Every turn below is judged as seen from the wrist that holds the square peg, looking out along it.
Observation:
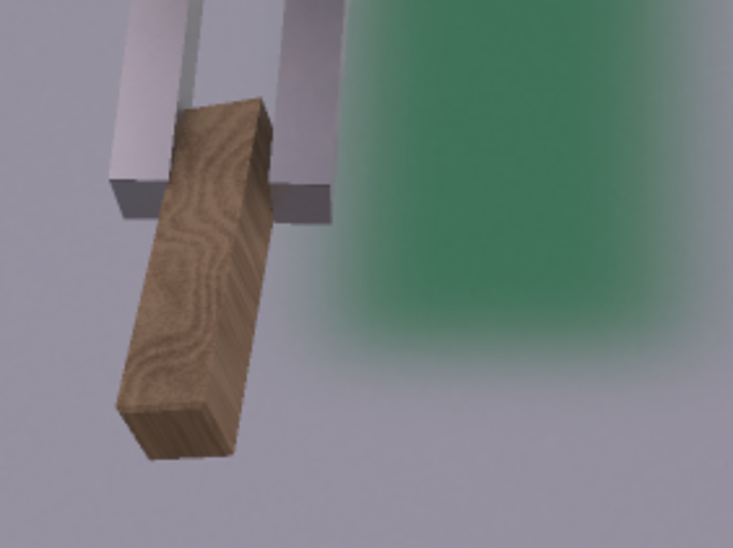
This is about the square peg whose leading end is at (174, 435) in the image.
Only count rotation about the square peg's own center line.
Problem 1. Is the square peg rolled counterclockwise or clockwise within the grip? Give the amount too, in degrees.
clockwise, 14°
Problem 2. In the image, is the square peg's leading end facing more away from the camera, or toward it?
toward
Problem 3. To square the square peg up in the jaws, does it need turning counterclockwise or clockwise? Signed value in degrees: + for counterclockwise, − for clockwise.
14
